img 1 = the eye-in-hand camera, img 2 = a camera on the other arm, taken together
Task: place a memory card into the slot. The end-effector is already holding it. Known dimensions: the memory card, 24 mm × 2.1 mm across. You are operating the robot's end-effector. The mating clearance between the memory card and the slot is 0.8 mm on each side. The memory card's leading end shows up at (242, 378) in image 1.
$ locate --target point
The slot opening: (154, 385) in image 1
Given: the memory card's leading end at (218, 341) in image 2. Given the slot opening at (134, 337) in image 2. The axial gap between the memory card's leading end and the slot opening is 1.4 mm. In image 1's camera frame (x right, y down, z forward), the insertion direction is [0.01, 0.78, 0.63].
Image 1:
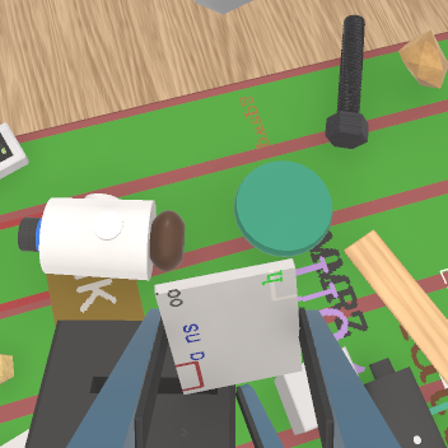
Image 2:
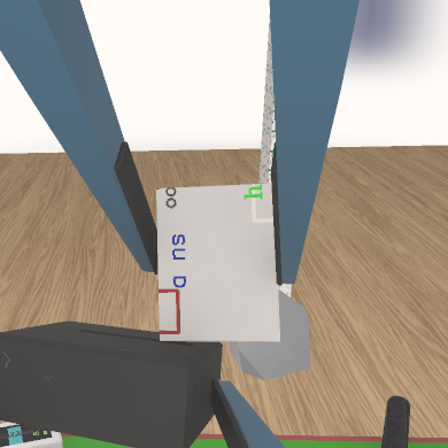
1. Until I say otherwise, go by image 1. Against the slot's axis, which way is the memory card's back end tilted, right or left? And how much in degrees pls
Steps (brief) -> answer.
Leading end at (242, 378)
30 mm back along its center line: (225, 283)
If it were straight, that would be at (244, 283)
The difference has a component of 17.9 px left
At about 5.85 px/mm, that's 17.9 / 5.85 = 3.1 mm
Its back end leans asin(3.1 / 30) = 6° that way, so its leading end points right
Final answer: left, 6°
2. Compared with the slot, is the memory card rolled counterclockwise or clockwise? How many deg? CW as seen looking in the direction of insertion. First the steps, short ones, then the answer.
Across its leading end, its midline runs from (183, 390) to (300, 366)
Matched to the slot, that would run from (183, 381) to (302, 375)
So it's rolled about 9° counterclockwise
Final answer: counterclockwise, 9°
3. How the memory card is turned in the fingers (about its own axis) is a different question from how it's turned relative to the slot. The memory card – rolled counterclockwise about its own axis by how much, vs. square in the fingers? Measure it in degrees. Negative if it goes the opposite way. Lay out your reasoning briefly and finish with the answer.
Across its leading end, its midline runs from (183, 390) to (300, 366)
Square in the fingers, that would run from (183, 381) to (302, 375)
So it's rolled about 9° counterclockwise
Final answer: 9
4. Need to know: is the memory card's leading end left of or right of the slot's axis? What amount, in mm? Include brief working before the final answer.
Leading end at (242, 378), slot at (154, 385)
Gap along the axis ≈ 1.4 mm
Pushed straight in, it lands at (242, 382)
Its miss has a component of 87.9 px right
Scale that way ≈ 4.97 px/mm
Offset = 87.9 / 4.97 = 17.7 mm
Final answer: right, 17.7 mm
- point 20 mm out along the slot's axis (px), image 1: (145, 326)
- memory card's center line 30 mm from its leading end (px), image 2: (214, 195)
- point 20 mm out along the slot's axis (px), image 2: (141, 244)
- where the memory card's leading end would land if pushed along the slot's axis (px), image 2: (218, 347)
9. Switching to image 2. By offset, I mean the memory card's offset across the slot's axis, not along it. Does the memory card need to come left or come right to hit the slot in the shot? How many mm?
Left, 17.4 mm
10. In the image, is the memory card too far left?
No
